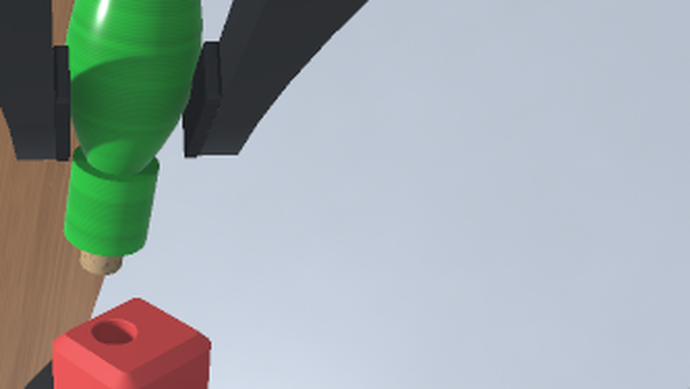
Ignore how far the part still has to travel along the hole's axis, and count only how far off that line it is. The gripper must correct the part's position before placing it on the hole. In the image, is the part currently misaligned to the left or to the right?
To the left
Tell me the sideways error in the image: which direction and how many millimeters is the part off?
Left, 2.4 mm
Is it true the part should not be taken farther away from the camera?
Yes
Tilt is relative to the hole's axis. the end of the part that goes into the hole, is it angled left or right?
left
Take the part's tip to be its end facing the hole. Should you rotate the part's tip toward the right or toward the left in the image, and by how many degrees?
Toward the right, 7°
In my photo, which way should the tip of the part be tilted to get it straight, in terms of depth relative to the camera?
Toward the camera
